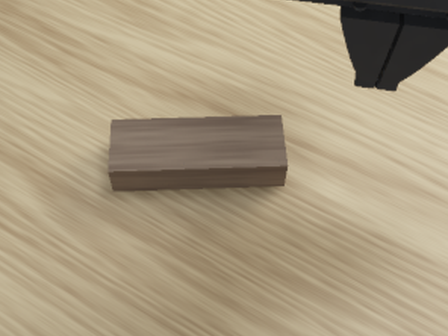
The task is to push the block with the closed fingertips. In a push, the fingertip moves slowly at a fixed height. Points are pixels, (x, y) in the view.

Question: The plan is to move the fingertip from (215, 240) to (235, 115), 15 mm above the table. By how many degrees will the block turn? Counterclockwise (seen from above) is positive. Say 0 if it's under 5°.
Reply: 46
